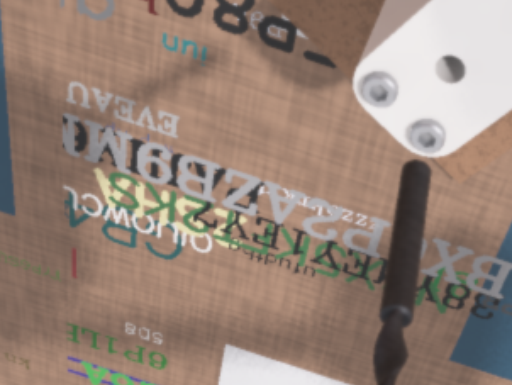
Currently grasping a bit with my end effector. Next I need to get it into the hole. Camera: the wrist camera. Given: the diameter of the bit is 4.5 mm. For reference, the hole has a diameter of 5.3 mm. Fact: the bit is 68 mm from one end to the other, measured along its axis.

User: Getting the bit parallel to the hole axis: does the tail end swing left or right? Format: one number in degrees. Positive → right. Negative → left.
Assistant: -6.4

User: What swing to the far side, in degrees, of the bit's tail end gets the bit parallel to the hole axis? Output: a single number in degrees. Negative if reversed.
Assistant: -1.0

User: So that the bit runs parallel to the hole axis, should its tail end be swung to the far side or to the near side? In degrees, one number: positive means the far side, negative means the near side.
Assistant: -1.0
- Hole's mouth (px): [450, 69]
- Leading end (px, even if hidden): [416, 169]
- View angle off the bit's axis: 39.7°
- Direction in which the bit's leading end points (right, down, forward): [0.11, -0.79, 0.60]
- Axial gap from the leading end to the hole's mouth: 28 mm
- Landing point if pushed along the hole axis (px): [449, 68]
